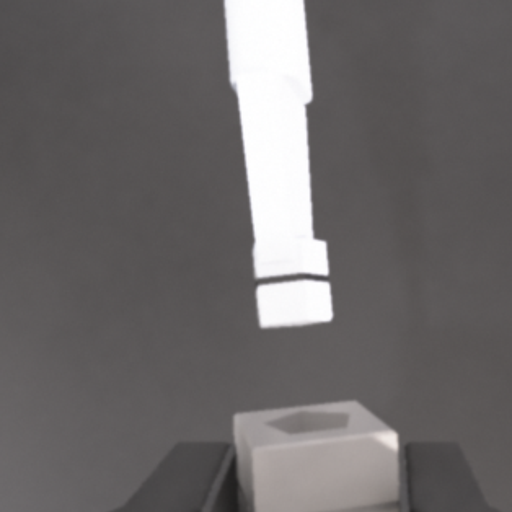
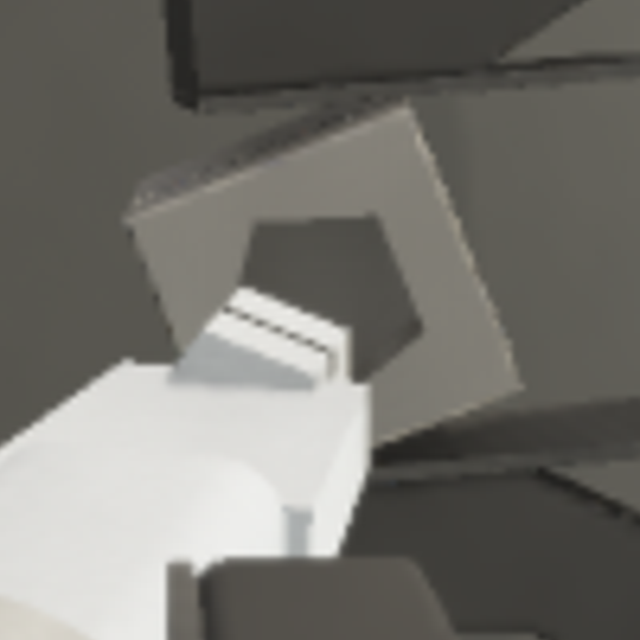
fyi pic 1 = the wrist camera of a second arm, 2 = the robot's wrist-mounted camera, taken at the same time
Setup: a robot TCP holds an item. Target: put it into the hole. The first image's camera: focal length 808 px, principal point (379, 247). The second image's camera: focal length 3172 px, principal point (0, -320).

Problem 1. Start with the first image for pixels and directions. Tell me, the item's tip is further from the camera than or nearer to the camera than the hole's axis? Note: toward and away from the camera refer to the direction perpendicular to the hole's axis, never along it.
Further

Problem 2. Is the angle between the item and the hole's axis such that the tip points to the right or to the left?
Right

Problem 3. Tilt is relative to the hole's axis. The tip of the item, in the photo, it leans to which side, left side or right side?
right

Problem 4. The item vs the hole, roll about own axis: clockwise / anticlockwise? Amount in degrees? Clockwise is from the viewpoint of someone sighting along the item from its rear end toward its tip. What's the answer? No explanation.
Clockwise, 24°

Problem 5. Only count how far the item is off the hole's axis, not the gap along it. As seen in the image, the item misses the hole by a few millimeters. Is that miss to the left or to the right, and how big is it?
To the left, 2 mm

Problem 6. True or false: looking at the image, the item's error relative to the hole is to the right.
False

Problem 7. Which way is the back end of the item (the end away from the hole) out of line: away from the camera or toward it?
Away from the camera
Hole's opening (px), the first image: (310, 421)
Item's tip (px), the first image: (292, 323)
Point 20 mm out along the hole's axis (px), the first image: (303, 272)
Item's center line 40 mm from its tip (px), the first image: (269, 46)
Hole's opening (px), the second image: (322, 304)
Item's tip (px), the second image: (272, 378)
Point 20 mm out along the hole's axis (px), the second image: (323, 358)
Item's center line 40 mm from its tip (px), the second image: (97, 595)
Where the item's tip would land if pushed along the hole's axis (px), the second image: (274, 342)
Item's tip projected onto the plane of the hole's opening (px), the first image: (297, 416)
